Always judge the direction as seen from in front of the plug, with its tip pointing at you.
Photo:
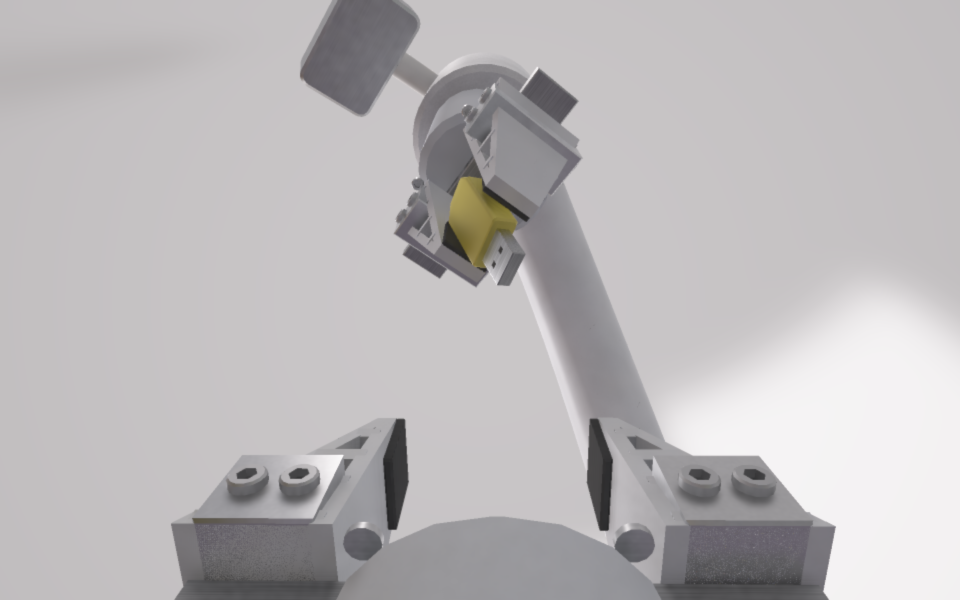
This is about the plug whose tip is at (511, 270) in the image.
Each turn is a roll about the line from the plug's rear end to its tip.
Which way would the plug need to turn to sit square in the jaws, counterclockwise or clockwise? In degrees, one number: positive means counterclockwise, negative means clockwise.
-17
